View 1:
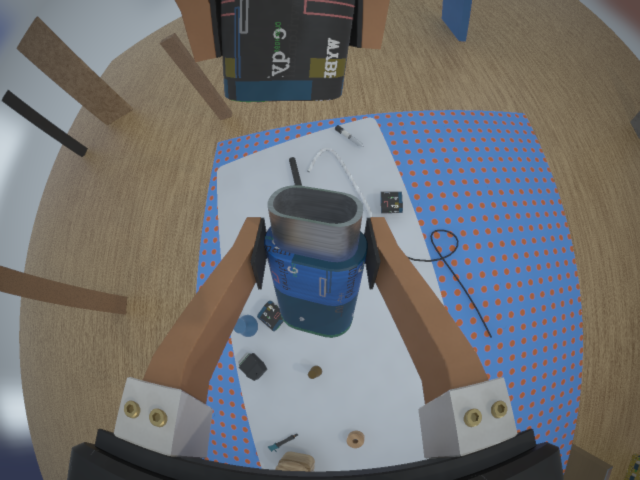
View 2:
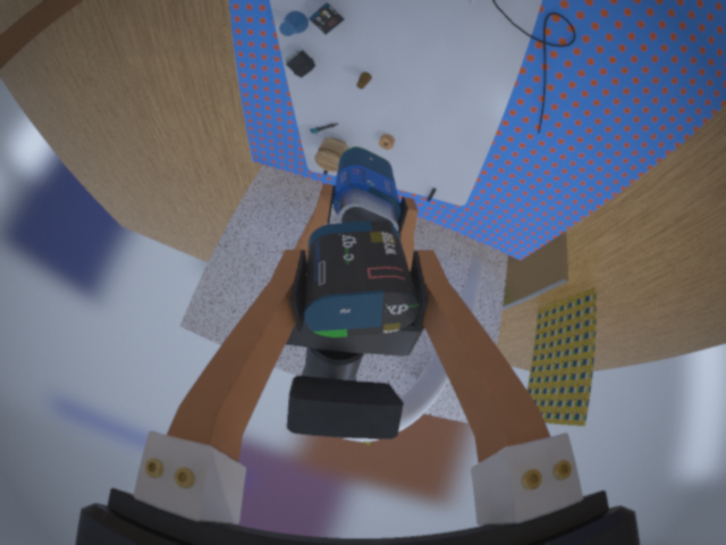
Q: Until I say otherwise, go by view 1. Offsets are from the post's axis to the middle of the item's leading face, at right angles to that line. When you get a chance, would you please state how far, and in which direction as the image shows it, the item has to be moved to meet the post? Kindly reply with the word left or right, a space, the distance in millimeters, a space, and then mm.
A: right 8.1 mm
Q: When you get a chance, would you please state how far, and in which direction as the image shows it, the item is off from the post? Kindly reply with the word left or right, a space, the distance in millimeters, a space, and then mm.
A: left 8.1 mm
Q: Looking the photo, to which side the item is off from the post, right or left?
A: Left
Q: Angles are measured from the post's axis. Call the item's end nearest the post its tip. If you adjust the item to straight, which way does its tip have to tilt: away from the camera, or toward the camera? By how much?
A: Toward the camera, 2.6 degrees
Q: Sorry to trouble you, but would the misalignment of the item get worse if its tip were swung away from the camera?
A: Yes
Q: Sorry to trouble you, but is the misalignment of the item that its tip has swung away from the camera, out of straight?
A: Yes
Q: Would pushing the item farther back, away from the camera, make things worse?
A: Yes
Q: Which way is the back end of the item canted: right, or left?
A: It's canted right.
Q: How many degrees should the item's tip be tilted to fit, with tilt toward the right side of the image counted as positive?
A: 5.4°
